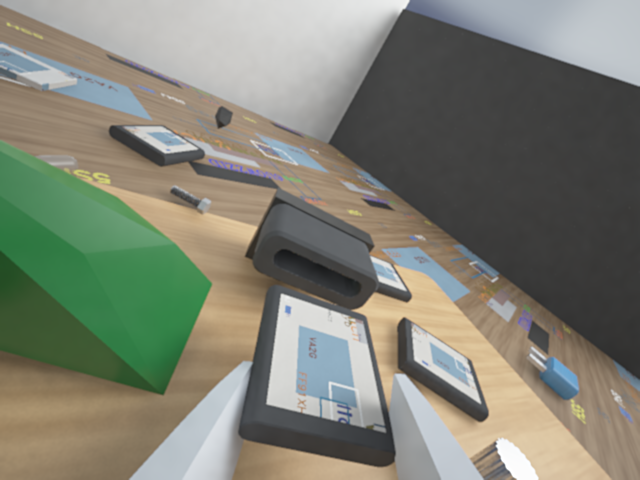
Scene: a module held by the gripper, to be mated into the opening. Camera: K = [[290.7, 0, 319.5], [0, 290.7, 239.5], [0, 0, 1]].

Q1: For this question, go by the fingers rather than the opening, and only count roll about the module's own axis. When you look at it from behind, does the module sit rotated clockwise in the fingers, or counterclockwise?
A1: clockwise
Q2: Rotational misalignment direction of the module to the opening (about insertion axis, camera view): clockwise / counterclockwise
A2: counterclockwise
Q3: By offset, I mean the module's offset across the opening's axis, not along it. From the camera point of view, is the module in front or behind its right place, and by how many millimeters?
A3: Behind, 2.0 mm
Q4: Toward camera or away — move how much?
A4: 2.0 mm toward the camera.
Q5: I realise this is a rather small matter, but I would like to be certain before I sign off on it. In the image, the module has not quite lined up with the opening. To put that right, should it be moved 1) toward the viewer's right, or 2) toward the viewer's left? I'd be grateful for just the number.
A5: 1
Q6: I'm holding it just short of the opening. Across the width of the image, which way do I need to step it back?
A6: To the right.
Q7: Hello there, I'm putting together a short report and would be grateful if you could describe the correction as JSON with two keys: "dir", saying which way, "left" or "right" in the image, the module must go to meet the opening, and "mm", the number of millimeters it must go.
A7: {"dir": "right", "mm": 1.3}
